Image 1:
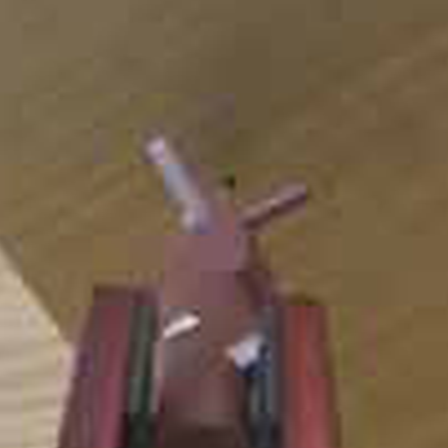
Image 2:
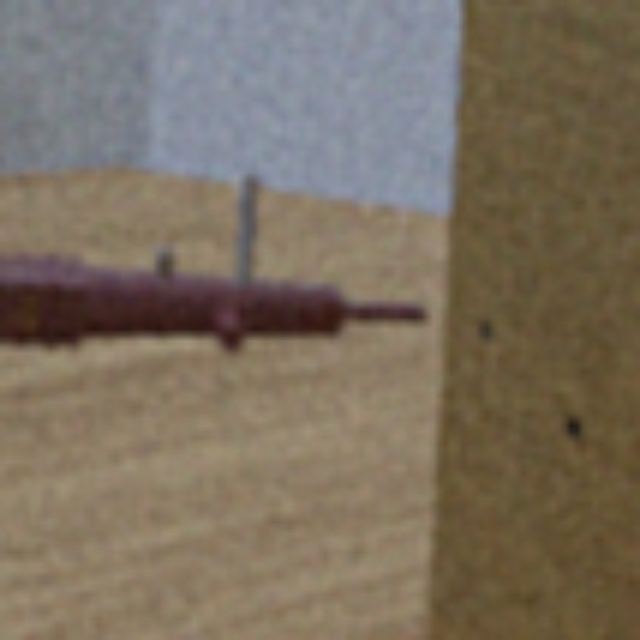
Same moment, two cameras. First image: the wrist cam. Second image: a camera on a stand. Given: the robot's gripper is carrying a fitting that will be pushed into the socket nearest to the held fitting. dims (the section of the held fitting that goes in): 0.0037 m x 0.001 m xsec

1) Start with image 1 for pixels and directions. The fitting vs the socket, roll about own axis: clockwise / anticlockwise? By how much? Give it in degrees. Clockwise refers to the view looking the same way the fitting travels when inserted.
Can't tell exactly from this view: somewhere between 21° clockwise and 9° anticlockwise. I'd look again from closer, or from another side.
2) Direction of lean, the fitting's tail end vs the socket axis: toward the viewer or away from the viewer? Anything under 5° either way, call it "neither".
neither
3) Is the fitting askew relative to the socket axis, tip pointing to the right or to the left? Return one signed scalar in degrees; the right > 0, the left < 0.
0
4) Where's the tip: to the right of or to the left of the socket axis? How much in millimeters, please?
0.6 mm left
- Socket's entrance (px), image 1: [219, 190]
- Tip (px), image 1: [213, 195]
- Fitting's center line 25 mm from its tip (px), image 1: [209, 274]
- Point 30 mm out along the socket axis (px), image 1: [216, 284]
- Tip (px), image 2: [424, 313]
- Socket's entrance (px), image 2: [486, 329]
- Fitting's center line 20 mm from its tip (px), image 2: [157, 304]
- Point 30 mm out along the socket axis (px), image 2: [85, 316]
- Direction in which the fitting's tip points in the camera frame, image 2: [0.99, 0.04, 0.16]
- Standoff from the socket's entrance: 4.8 mm
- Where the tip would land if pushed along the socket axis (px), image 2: [486, 315]
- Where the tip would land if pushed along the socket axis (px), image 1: [213, 182]
